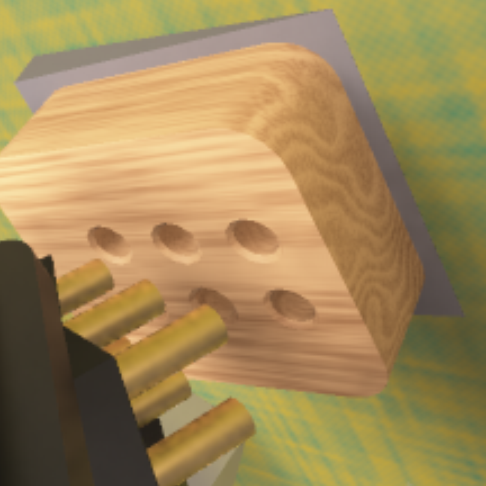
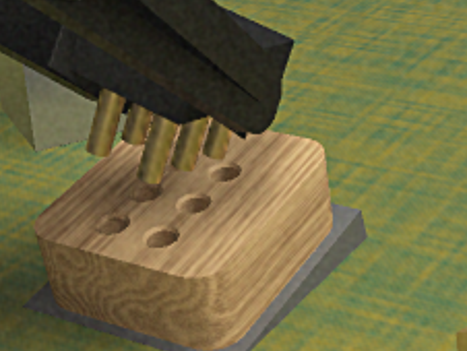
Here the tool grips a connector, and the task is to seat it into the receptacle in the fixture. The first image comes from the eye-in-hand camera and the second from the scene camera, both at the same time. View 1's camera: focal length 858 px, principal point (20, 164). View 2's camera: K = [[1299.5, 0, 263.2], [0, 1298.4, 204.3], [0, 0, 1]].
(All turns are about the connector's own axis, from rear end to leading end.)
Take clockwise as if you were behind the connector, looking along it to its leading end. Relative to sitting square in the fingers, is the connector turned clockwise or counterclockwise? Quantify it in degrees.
Counterclockwise, 3°
